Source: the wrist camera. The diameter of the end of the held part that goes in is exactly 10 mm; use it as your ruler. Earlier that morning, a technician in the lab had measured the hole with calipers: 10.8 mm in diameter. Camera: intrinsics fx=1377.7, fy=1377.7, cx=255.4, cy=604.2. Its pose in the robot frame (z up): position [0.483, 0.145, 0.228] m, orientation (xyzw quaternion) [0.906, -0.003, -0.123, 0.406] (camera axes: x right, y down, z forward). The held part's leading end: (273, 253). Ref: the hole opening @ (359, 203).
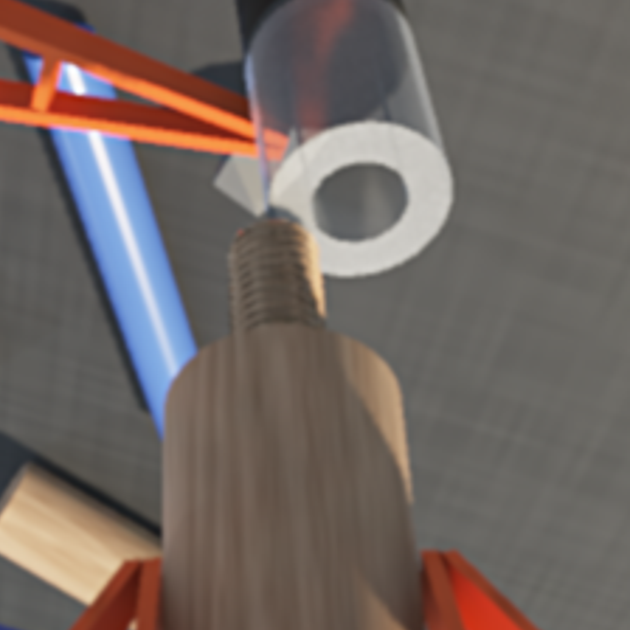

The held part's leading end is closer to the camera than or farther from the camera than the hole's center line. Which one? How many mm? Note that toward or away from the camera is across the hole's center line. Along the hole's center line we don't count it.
Farther, 2.9 mm
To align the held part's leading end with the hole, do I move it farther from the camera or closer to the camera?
Closer
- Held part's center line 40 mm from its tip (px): (288, 542)
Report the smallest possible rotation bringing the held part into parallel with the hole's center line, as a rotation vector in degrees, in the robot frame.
[1, 4, 0]
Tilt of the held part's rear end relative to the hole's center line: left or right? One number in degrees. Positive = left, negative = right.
4
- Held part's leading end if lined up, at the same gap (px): (361, 213)
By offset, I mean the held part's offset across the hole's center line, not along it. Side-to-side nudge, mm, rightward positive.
10.1 mm
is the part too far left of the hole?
yes
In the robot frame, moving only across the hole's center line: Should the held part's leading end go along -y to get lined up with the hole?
No
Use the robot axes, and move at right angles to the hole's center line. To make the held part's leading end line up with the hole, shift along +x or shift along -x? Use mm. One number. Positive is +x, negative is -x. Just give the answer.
9.5
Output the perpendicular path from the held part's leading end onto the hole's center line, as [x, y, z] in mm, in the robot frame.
[9.5, 3.7, -2.5]
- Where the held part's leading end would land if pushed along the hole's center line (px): (271, 243)
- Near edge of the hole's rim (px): (353, 162)
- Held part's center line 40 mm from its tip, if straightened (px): (317, 542)
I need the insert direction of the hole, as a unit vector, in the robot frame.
[-0.30, 0.13, -0.95]
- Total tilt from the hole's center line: 4°
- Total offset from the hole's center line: 10.5 mm
